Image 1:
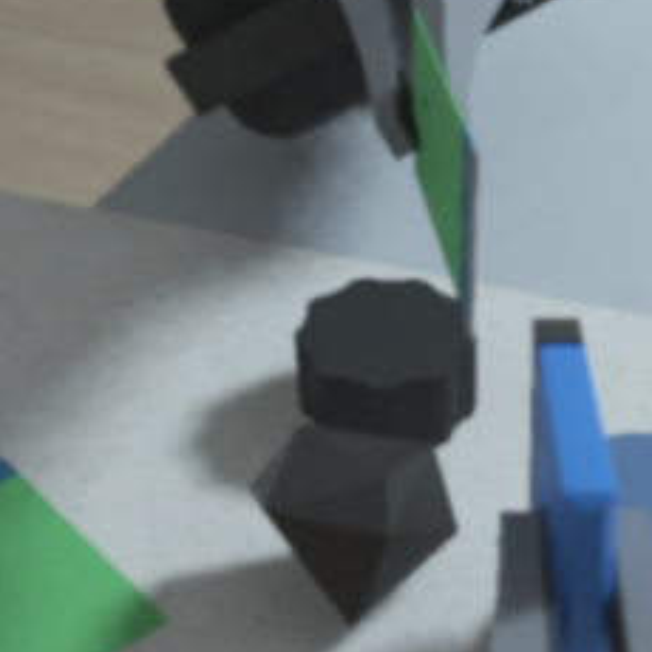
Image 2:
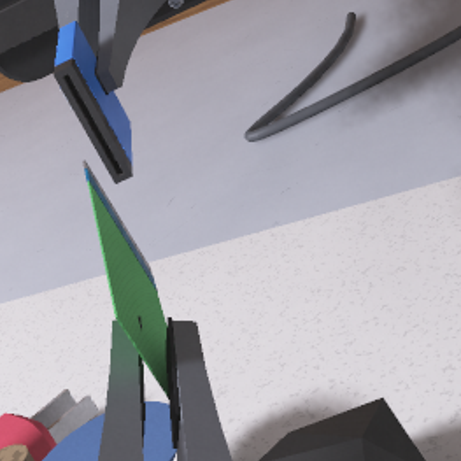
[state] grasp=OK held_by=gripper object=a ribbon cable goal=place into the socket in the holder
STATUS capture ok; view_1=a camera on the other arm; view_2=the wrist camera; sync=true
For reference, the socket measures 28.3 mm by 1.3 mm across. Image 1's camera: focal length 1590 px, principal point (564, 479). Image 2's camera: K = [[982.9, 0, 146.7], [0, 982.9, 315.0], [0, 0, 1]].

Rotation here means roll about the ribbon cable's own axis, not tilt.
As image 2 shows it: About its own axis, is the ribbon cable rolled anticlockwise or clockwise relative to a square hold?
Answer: Anticlockwise
